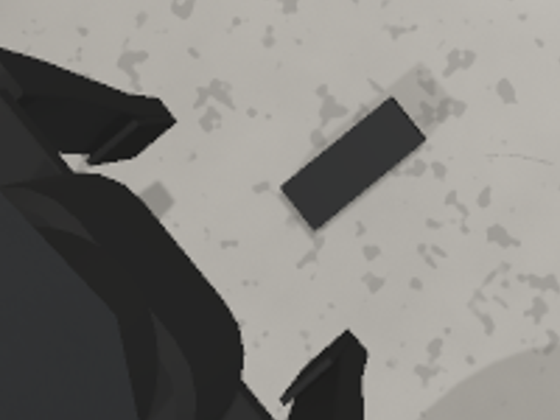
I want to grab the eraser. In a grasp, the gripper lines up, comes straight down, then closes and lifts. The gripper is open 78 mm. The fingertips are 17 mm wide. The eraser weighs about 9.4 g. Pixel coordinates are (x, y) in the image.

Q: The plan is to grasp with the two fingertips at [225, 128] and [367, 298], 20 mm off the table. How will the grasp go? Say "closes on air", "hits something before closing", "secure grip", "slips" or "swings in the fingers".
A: closes on air
